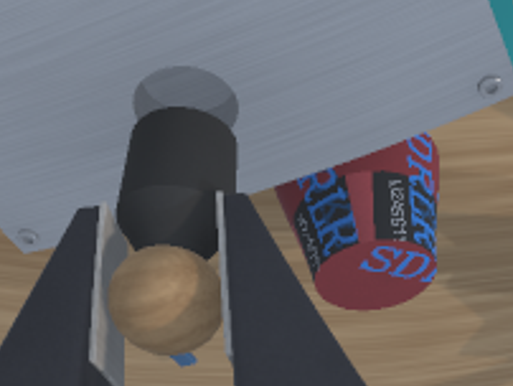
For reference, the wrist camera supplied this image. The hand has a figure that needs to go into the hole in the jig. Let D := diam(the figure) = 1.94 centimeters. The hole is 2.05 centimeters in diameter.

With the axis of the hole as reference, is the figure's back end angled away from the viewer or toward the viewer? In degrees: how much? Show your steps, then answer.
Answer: Leading end at x=184, y=143
30 mm back along its center line: x=169, y=276
If it were straight, that would be at x=173, y=271
The difference has a component of 5.2 px away from the viewer
At about 3.76 px/mm, that's 5.2 / 3.76 = 1.4 mm
Its back end leans asin(1.4 / 30) = 3° that way, so its leading end points toward the viewer
So: away, 3 degrees
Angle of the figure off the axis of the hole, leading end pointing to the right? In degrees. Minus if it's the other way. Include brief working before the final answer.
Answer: Leading end at x=184, y=143
30 mm back along its center line: x=169, y=276
If it were straight, that would be at x=173, y=271
The difference has a component of 4.0 px to the left
At about 6.66 px/mm, that's 4.0 / 6.66 = 0.6 mm
Its back end leans asin(0.6 / 30) = 1° that way, so its leading end points to the right
So: 1
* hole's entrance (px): x=185, y=107
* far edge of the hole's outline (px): x=181, y=145
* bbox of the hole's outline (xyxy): [133, 66, 238, 145]
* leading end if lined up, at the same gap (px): x=181, y=144
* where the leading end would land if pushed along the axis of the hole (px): x=187, y=106
